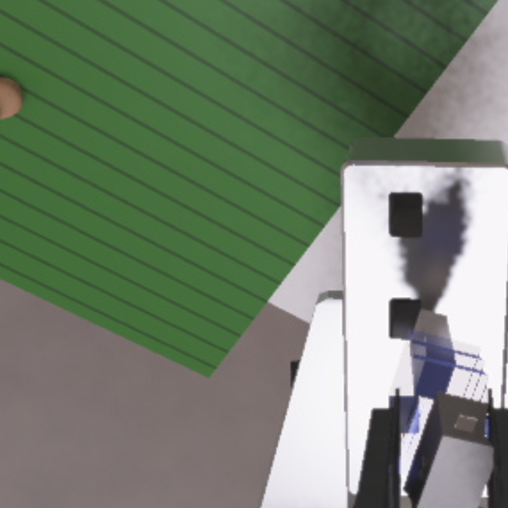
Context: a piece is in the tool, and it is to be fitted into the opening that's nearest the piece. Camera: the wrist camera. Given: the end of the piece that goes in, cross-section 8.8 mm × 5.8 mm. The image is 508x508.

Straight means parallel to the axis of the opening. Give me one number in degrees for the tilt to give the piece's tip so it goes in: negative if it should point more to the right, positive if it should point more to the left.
-5°
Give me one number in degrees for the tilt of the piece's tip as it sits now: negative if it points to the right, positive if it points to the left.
+5°
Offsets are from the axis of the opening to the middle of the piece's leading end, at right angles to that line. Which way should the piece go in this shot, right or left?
It should go left.
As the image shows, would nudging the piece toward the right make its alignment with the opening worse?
Yes
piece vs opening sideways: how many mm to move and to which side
5.0 mm, left
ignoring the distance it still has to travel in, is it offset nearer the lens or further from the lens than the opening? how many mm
nearer the lens, 0.8 mm
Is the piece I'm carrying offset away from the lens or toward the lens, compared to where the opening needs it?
It's offset toward the lens.
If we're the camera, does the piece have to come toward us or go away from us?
away from us
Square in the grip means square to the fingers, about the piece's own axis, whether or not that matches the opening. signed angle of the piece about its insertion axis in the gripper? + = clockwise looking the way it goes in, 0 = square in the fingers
+17°
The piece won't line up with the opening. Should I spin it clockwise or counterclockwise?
Spin it 16° counterclockwise.
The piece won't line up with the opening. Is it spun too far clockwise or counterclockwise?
It's spun 16° too far clockwise.
